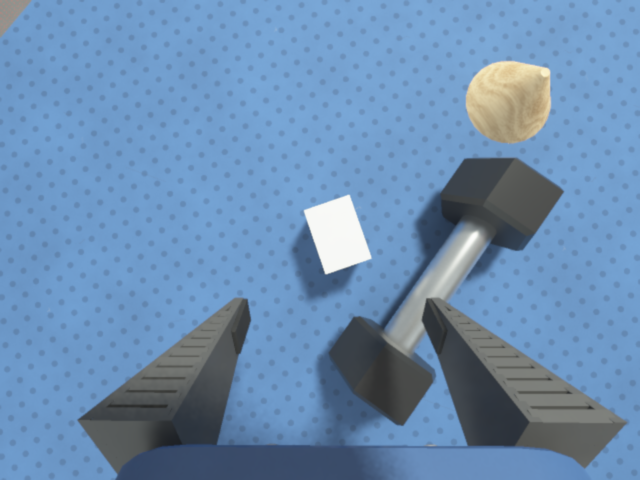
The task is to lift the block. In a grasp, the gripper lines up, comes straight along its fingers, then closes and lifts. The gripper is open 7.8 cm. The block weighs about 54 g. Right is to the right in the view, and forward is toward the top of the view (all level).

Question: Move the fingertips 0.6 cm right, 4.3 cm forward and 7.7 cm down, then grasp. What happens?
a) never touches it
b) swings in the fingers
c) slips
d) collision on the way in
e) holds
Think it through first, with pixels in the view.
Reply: Open fingertips: [286, 227] and [392, 226]
Their height above the table: 2.1 cm
Way in: clear.
The fingers overlap it by 2.9 cm from their tips.
Width at the pads: 3.7 cm
Once gripped, the pads press on it head-on.
Weight: about 54 g
Center of mass: [335, 236]
The pads can hold that.
Answer: e
